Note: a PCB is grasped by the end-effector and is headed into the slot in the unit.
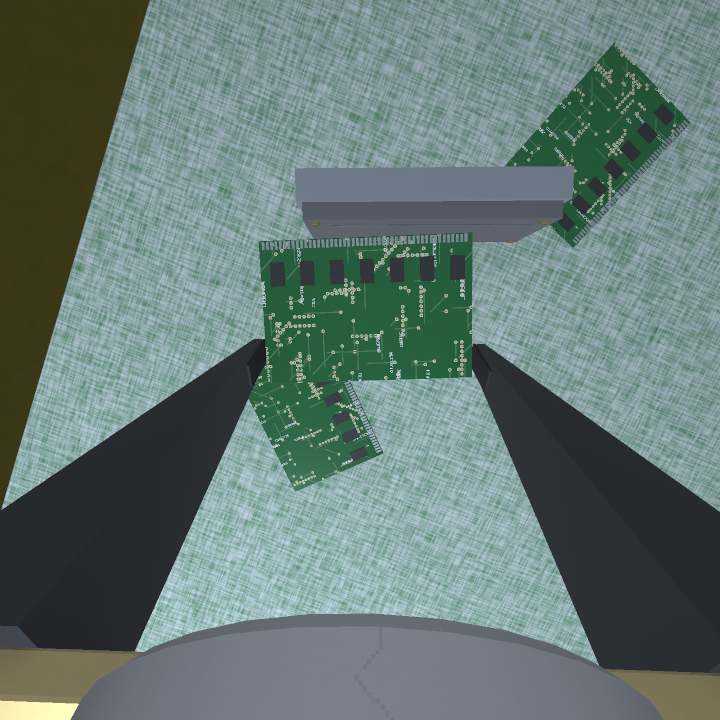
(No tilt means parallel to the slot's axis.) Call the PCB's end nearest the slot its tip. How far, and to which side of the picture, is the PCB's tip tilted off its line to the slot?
2° to the left
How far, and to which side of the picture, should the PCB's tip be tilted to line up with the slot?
2° to the right
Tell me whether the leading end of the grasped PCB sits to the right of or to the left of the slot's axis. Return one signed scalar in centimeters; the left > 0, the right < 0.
3.24
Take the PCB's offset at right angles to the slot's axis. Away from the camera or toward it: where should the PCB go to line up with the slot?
Away from it
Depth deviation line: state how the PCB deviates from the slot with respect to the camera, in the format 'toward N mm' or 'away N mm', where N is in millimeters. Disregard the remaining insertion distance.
toward 19.1 mm
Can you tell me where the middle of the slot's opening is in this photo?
(432, 225)
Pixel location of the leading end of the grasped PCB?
(364, 237)
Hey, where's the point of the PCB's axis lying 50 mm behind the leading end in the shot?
(368, 344)
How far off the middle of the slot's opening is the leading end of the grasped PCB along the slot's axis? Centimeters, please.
0.92 cm
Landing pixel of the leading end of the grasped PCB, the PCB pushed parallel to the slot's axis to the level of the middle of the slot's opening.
(364, 216)
